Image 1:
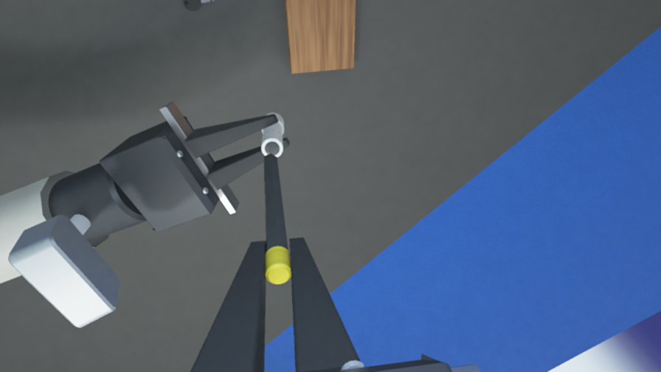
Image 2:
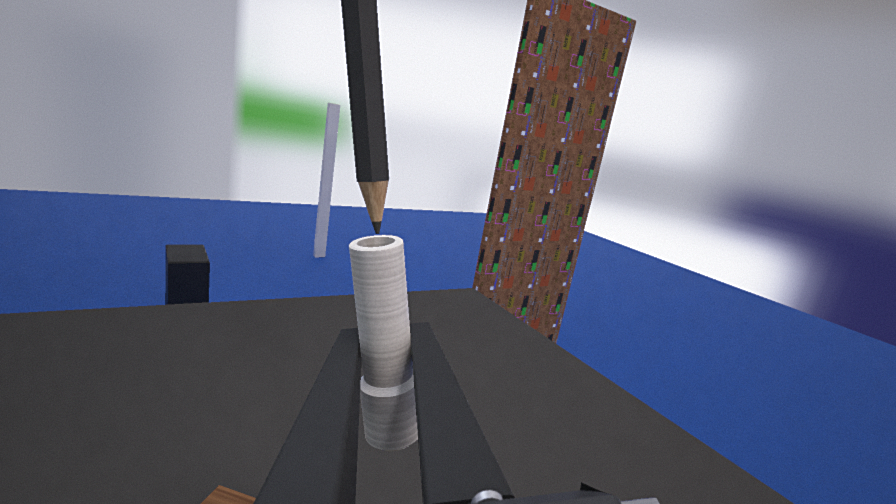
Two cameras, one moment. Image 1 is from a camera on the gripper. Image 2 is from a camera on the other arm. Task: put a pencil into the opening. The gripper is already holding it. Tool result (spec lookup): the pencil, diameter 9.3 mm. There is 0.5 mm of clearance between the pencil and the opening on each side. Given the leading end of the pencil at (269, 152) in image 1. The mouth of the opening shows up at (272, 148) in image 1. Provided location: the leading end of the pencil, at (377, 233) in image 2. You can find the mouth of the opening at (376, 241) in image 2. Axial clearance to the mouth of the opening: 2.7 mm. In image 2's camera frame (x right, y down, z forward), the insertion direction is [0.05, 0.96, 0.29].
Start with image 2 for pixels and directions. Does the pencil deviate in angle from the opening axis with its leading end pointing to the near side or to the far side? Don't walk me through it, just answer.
near side
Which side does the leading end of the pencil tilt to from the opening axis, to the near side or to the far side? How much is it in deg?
near side, 2°
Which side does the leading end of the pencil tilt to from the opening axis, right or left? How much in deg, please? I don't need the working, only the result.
left, 1°
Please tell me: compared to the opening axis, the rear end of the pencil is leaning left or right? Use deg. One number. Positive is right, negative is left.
1
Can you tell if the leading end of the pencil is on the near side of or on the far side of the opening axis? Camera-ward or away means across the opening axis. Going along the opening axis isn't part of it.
near side
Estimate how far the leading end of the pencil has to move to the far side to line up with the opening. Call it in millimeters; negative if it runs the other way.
2
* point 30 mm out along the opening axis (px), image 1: (271, 166)
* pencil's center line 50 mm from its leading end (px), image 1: (272, 184)
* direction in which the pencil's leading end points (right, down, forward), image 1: [-0.18, -0.44, 0.88]
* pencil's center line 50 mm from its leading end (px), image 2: (361, 27)
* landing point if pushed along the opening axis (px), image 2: (378, 243)
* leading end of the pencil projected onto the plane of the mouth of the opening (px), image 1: (269, 150)
